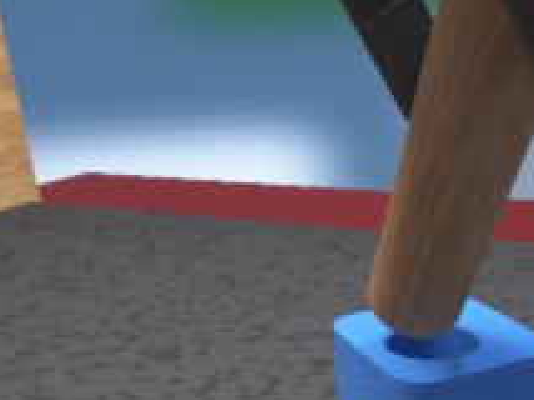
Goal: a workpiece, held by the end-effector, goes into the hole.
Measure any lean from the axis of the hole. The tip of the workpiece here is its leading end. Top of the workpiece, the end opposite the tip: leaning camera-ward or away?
Camera-ward
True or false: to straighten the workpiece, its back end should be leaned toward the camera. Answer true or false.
false
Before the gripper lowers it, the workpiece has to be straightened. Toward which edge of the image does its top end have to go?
Left
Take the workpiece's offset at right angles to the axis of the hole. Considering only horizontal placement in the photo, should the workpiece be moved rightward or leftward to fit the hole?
It should be moved rightward.
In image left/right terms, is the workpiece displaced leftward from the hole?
Yes
